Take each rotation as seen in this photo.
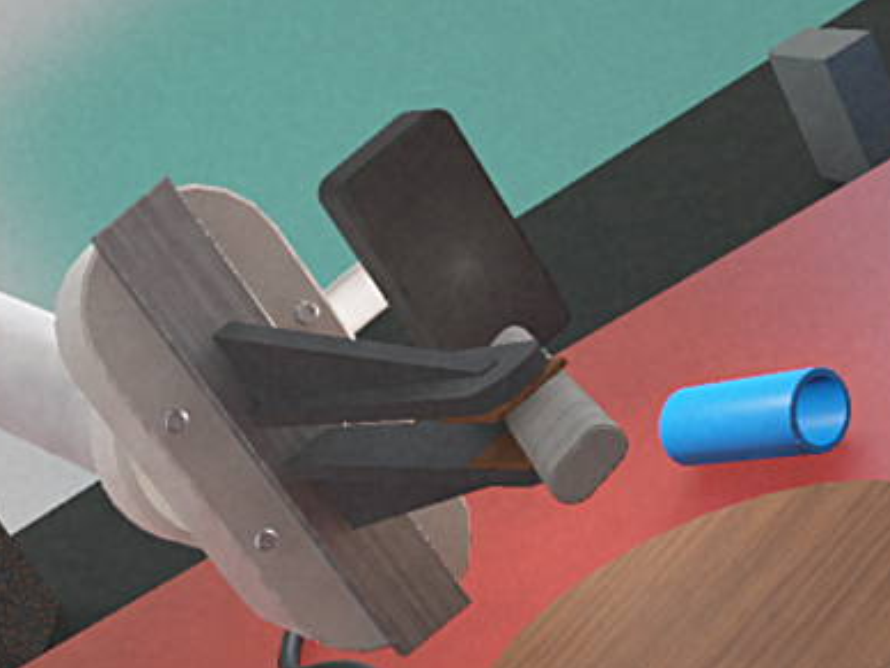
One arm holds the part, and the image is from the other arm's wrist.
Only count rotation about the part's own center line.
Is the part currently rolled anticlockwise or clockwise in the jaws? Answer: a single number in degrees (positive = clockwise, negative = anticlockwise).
-17
